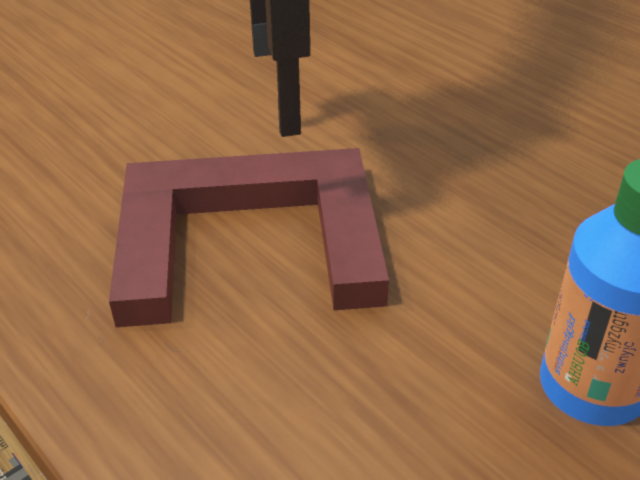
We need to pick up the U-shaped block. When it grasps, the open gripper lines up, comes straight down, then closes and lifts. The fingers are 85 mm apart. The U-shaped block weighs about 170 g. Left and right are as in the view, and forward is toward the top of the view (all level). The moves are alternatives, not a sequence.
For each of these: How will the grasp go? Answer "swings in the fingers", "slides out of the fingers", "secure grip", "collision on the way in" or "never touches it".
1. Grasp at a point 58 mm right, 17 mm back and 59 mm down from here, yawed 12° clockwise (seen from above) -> collision on the way in
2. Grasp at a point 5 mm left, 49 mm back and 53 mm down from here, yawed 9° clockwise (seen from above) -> collision on the way in
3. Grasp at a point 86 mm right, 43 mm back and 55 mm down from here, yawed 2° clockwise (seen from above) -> never touches it
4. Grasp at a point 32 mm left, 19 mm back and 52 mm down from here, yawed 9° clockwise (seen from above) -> secure grip
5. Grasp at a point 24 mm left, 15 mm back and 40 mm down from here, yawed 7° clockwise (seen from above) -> never touches it
